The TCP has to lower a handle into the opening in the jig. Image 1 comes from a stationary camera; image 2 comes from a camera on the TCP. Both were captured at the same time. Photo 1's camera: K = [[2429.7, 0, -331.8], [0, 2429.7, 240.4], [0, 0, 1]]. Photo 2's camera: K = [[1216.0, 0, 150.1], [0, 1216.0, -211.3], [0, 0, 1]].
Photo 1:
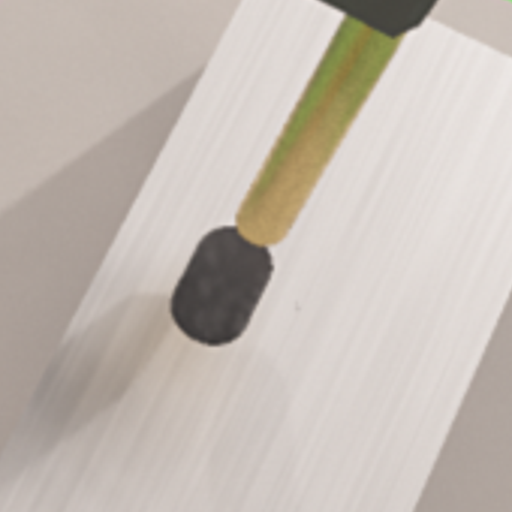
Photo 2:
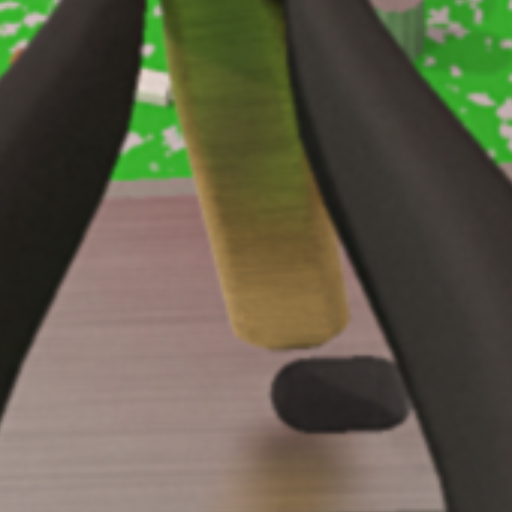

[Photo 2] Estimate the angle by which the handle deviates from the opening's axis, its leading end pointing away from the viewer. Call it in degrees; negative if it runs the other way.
1.0

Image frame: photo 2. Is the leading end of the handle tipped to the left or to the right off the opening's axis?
right

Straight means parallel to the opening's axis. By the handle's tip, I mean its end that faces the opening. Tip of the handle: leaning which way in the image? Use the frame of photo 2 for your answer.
Right

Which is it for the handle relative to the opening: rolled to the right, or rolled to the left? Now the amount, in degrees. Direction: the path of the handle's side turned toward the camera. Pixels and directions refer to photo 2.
left, 1.4 deg

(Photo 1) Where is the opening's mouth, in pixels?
(222,285)

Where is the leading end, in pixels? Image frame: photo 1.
(265,214)

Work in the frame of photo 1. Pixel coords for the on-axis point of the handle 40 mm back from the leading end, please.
(357,54)

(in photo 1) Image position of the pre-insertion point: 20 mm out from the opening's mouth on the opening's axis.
(258,226)

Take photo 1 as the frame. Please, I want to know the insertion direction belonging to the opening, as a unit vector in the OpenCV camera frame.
[-0.05, 0.43, 0.90]

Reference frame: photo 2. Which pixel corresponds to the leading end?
(294,334)

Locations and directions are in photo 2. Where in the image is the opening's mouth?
(341,393)

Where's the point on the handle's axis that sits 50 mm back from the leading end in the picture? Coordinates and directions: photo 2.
(237,72)

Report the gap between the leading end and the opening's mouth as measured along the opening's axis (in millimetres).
13.0 mm

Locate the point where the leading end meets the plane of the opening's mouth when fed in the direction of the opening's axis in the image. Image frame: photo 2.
(297,392)

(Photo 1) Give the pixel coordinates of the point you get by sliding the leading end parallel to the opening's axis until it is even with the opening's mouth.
(241,253)

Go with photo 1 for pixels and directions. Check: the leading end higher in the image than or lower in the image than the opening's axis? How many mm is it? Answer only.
higher, 5.3 mm
